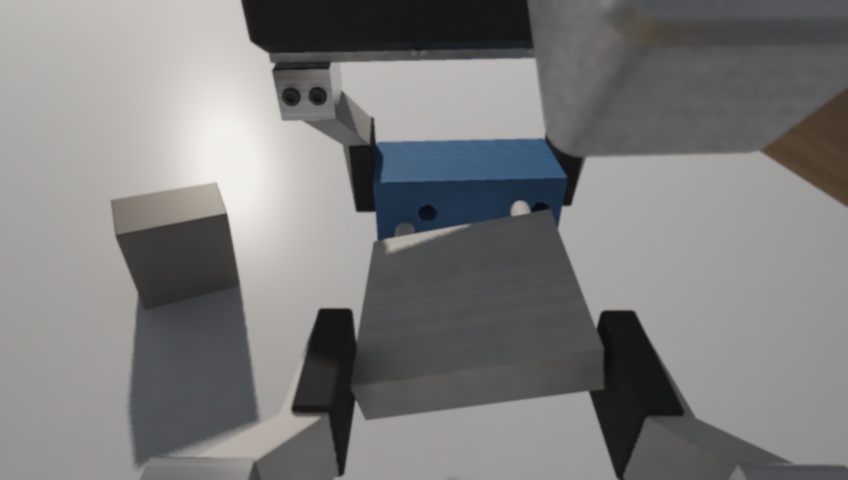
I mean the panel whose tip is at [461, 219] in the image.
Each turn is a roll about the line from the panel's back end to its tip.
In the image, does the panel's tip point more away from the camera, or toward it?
away

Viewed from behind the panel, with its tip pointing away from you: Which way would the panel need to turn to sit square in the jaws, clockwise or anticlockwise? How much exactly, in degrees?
13 deg clockwise
